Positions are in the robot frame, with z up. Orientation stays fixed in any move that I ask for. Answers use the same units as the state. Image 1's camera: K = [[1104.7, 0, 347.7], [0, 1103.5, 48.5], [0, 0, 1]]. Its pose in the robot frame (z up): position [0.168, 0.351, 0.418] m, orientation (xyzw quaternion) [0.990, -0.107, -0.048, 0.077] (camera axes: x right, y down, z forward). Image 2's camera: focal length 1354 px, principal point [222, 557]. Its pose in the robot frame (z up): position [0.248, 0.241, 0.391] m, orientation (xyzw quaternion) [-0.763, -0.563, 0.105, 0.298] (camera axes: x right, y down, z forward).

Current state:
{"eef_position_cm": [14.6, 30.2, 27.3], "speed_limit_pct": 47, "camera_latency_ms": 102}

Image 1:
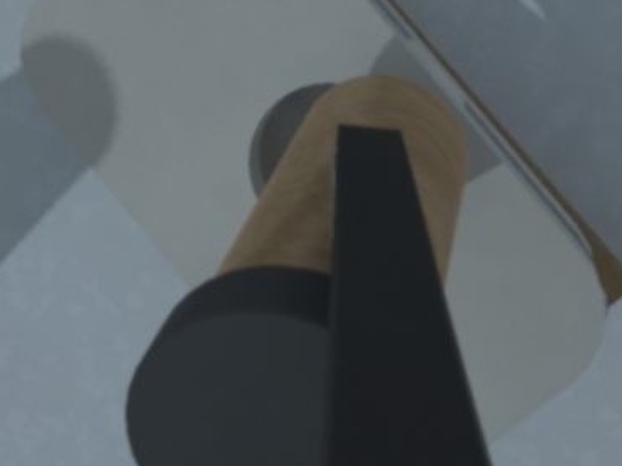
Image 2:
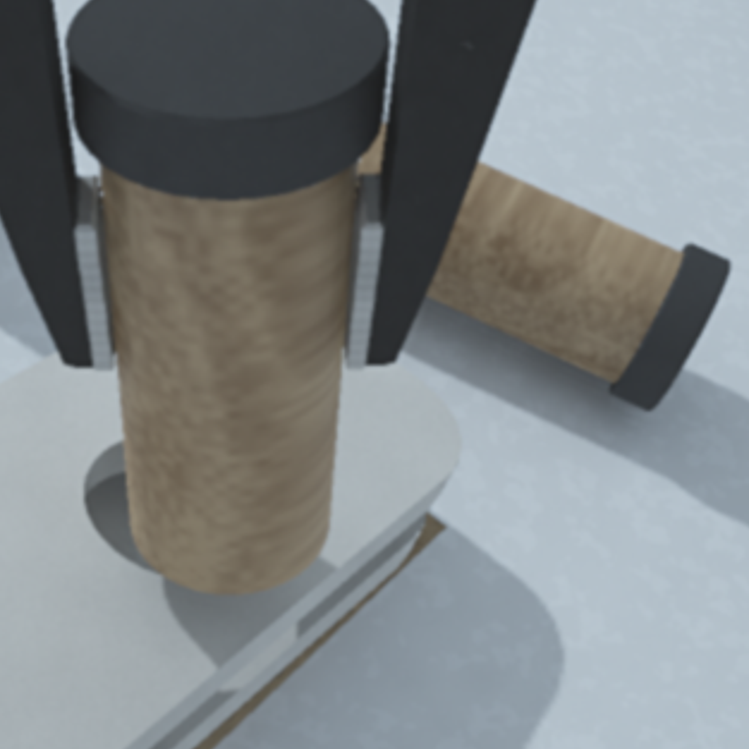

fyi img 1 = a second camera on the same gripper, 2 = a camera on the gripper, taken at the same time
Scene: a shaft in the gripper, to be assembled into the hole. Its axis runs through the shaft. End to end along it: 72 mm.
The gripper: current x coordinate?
14.6 cm
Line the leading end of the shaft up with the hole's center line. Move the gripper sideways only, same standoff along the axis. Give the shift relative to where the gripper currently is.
[-1.1, -0.2, 0.0]
